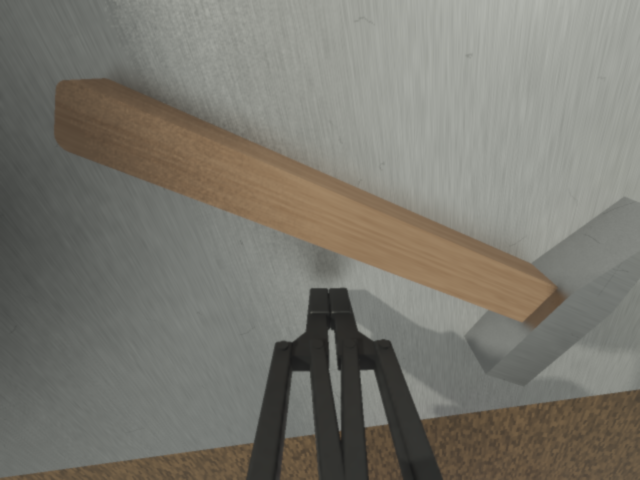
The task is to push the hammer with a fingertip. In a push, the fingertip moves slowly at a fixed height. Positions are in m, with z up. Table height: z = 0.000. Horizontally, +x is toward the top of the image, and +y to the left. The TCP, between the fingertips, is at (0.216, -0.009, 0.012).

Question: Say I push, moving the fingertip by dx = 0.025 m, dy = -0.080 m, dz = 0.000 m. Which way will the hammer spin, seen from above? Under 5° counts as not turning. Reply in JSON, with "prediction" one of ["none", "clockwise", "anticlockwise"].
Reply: {"prediction": "clockwise"}

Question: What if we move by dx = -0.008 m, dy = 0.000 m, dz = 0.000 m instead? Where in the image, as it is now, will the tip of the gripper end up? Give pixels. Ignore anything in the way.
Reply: (328, 306)

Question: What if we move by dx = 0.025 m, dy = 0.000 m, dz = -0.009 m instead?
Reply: (328, 250)

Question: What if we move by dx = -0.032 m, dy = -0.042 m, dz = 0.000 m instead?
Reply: (395, 335)
